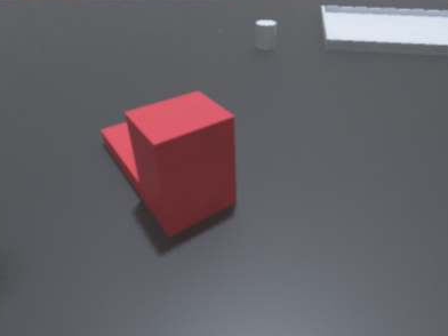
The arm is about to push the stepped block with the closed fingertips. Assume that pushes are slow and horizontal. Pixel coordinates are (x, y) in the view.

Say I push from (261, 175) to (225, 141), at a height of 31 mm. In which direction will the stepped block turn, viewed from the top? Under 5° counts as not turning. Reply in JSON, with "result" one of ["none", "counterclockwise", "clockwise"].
{"result": "counterclockwise"}
